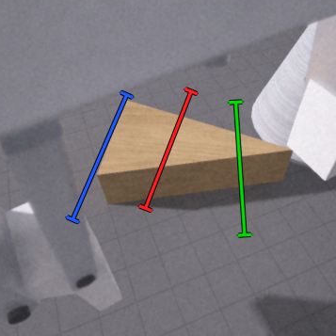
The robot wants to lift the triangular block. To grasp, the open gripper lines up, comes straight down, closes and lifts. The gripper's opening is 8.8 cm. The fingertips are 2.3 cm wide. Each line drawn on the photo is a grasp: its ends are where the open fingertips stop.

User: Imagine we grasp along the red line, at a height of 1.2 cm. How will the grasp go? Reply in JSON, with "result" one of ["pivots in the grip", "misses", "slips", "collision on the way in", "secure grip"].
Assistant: {"result": "secure grip"}
